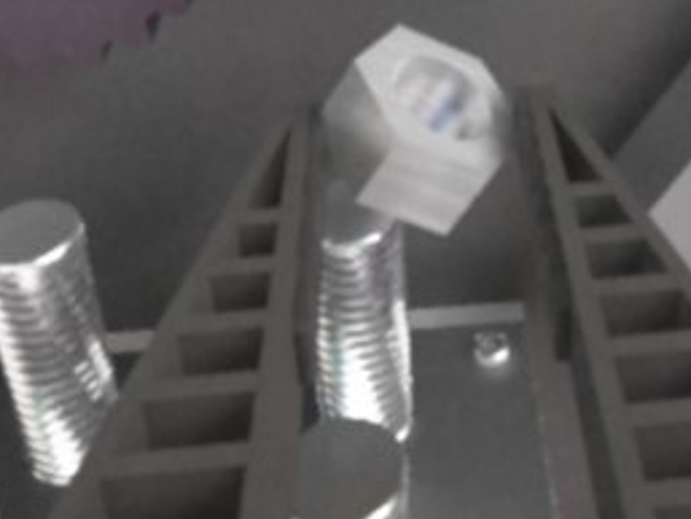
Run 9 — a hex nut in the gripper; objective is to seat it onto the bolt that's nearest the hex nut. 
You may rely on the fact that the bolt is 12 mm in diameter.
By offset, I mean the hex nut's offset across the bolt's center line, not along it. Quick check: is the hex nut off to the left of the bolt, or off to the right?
It's off to the right.
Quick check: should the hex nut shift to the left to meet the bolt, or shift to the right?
It should shift to the left.
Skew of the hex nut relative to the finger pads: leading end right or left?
Left
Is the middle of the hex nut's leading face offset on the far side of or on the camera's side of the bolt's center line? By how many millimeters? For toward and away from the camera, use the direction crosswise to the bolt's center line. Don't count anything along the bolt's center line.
0 mm
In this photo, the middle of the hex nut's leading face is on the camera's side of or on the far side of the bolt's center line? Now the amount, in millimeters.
0 mm
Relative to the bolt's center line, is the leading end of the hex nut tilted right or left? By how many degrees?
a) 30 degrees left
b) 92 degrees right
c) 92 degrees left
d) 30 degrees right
a
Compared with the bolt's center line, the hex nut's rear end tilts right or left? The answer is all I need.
Right
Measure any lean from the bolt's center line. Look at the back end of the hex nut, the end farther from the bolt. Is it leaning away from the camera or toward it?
Toward it
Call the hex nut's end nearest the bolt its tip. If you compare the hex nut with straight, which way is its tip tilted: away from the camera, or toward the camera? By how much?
Away from the camera, 8 degrees
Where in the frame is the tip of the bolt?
(350, 209)
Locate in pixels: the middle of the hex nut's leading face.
(399, 157)
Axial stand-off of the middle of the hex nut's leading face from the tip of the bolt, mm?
7 mm
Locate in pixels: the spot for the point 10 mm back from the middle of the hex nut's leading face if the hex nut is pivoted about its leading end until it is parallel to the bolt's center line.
(395, 84)
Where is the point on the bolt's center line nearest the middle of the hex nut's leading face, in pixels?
(347, 164)
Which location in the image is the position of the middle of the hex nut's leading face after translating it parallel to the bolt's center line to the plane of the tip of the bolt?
(401, 201)
